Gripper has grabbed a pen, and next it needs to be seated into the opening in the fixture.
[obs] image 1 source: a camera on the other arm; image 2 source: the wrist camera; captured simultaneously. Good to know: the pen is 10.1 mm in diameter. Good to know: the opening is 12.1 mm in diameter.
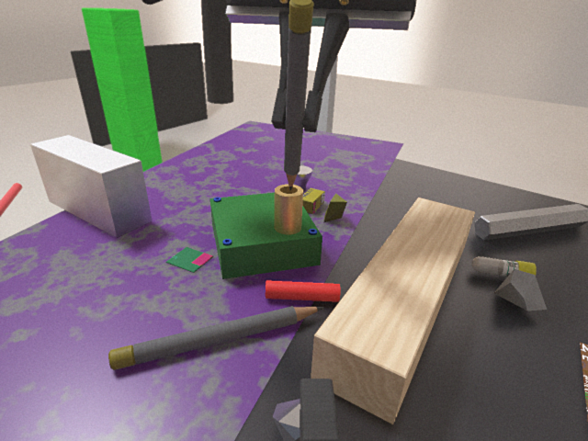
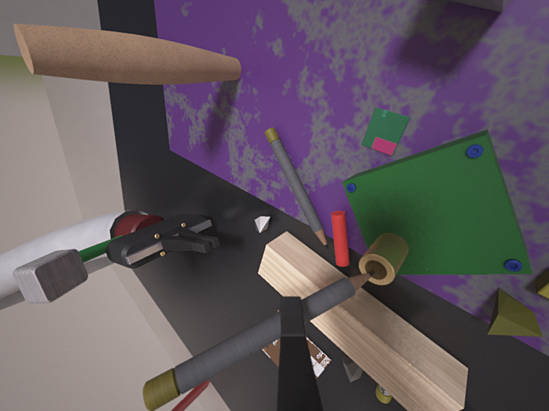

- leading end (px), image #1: (290, 189)
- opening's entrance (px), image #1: (288, 189)
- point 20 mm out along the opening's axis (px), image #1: (289, 161)
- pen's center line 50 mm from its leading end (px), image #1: (294, 130)
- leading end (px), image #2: (374, 272)
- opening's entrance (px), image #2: (375, 270)
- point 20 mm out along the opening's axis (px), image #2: (361, 290)
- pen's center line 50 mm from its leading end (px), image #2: (298, 313)
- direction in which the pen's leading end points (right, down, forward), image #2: [0.88, -0.30, 0.37]
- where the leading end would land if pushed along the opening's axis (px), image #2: (374, 271)
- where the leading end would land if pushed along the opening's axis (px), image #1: (290, 190)
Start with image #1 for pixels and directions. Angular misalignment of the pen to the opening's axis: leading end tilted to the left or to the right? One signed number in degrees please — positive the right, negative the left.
-1.1
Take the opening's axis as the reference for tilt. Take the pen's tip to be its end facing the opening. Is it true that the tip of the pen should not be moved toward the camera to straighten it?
No
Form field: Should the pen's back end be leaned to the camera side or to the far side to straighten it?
The back end should be leaned 23.3° to the far side.
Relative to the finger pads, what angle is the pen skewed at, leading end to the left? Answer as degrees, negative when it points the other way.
6.6
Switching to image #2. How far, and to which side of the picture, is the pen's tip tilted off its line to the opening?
19.5° to the right
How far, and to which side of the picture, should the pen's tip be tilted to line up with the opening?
19.5° to the left
